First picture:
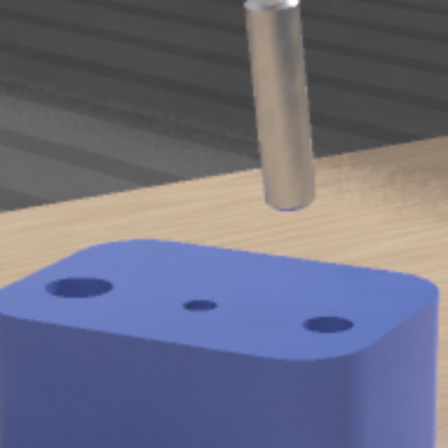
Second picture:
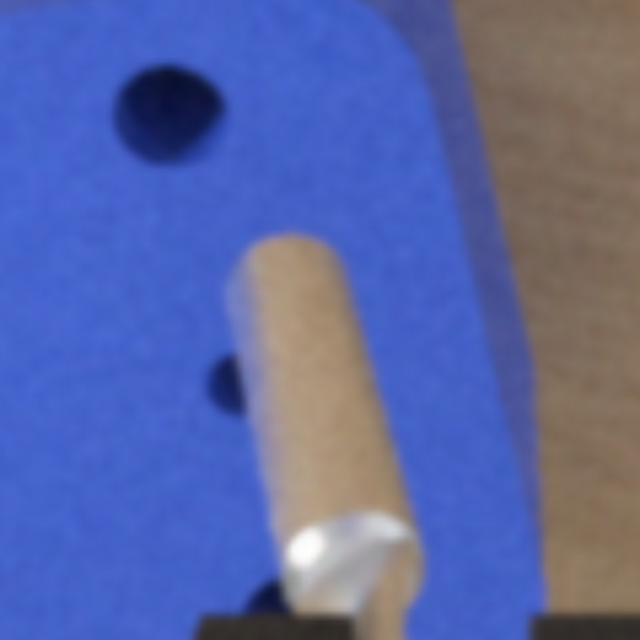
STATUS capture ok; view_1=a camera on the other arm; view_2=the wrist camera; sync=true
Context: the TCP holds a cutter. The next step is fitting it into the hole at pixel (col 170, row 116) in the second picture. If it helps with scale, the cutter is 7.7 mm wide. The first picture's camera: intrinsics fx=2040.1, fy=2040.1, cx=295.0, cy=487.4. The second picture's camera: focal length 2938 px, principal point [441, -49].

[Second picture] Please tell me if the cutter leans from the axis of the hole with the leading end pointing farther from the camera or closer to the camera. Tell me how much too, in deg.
farther, 2°

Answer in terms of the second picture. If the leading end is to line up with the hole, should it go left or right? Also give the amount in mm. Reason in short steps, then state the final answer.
Leading end at [286, 282], hole at [170, 116]
Gap along the axis ≈ 21.3 mm
Pushed straight in, it lands at [301, 118]
Its miss has a component of 129.9 px right
Scale that way ≈ 14.51 px/mm
Offset = 129.9 / 14.51 = 9.0 mm
So: left, 9.0 mm

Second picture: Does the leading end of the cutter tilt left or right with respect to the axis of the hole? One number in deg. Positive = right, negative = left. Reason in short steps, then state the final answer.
Leading end at [286, 282]
30 mm back along its center line: [354, 568]
If it were straight, that would be at [259, 582]
The difference has a component of 91.7 px right
At about 18.74 px/mm, that's 91.7 / 18.74 = 4.9 mm
Its back end leans asin(4.9 / 30) = 9° that way, so its leading end points left
So: -9
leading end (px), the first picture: [291, 202]
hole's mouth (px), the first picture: [327, 324]
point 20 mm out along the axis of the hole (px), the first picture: [328, 198]
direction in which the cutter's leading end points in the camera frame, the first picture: [0.09, 0.85, 0.52]
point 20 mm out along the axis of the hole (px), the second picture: [143, 270]
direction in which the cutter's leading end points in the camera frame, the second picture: [-0.17, -0.41, 0.90]
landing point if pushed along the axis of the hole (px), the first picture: [291, 339]

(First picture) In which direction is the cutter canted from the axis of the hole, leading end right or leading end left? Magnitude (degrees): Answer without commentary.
right, 5°

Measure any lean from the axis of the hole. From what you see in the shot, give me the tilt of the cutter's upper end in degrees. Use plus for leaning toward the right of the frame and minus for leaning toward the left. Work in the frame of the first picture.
-5°
